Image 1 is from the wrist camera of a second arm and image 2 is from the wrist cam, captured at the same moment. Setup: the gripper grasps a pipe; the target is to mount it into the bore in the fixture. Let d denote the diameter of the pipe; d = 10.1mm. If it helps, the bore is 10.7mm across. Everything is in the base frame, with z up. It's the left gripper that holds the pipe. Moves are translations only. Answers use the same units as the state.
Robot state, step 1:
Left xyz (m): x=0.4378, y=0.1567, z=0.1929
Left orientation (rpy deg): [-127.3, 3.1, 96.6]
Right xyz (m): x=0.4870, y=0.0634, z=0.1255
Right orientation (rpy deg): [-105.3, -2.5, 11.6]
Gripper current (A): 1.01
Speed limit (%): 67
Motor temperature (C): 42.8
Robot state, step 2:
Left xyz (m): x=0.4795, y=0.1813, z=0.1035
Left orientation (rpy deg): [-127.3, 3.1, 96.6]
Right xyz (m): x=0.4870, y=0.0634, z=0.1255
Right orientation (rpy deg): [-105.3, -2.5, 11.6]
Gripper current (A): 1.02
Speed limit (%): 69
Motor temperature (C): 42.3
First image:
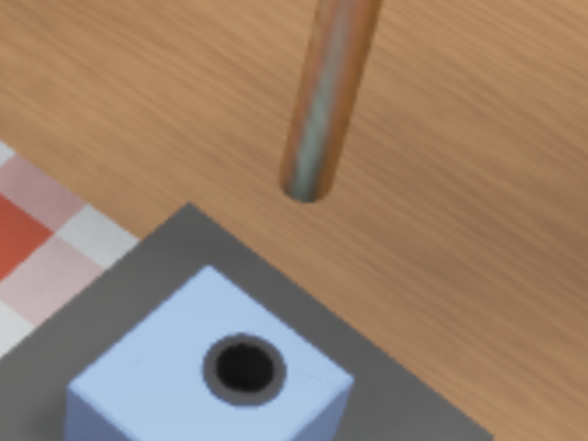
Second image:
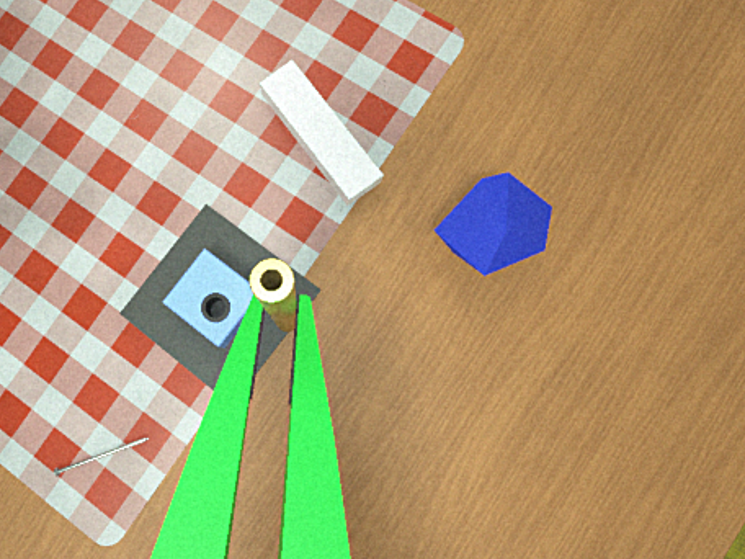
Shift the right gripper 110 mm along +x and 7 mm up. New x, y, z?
x=0.5970, y=0.0634, z=0.1325
